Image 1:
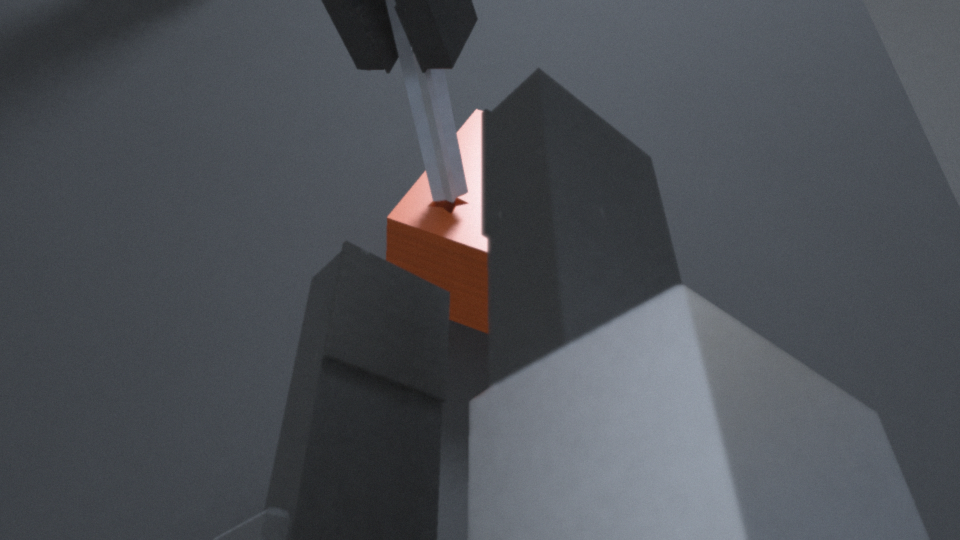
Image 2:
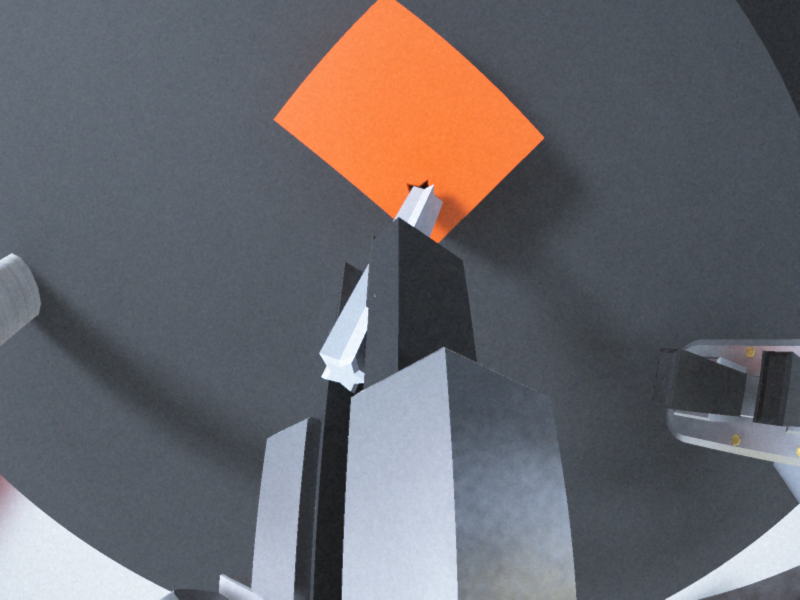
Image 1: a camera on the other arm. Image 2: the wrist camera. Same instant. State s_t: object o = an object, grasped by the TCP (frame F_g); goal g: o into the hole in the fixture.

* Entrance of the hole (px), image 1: (446,200)
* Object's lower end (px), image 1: (450,196)
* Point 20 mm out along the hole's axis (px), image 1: (452,141)
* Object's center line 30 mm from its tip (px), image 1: (428,96)
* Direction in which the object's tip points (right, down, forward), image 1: [0.16, 0.80, 0.58]
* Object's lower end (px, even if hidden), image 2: (426,197)
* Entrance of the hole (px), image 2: (420,196)
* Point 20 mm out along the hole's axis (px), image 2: (423,210)
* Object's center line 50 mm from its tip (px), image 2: (382,291)
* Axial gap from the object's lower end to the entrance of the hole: 2.8 mm
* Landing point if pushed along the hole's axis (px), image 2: (426,195)
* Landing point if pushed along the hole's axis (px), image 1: (449,203)

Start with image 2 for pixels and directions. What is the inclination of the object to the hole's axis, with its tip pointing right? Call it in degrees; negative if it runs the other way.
13

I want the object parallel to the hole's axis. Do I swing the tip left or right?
Left

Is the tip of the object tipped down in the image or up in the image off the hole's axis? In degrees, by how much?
Up, 12 deg

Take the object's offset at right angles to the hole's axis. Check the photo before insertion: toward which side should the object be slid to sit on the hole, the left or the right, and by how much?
The left, 1.6 mm

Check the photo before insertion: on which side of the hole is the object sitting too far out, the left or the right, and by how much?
The right, 1.6 mm

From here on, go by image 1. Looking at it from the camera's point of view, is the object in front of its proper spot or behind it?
front

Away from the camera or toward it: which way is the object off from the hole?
toward
